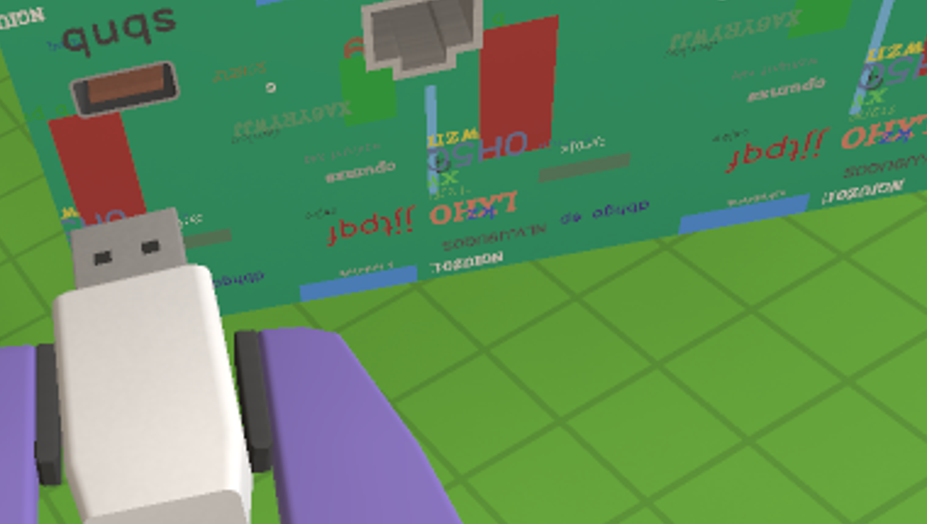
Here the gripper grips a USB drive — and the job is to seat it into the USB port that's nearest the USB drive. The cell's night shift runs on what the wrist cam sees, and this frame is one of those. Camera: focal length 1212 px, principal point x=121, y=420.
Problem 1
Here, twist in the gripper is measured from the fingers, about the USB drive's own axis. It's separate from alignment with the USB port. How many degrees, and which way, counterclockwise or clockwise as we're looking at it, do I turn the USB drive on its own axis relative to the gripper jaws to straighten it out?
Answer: 9.0 degrees clockwise
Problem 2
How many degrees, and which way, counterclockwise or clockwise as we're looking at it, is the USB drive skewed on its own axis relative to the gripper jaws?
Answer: 9.0 degrees counterclockwise
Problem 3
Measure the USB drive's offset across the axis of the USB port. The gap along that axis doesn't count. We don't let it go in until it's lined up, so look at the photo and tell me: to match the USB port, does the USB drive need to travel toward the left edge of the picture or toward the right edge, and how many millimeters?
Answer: Toward the right edge, 0.9 mm
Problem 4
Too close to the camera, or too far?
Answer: Too close.
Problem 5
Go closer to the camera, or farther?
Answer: Farther.
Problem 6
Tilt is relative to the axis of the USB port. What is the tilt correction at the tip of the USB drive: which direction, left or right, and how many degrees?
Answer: Right, 3.2°
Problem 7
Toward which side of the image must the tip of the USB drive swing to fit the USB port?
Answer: Right
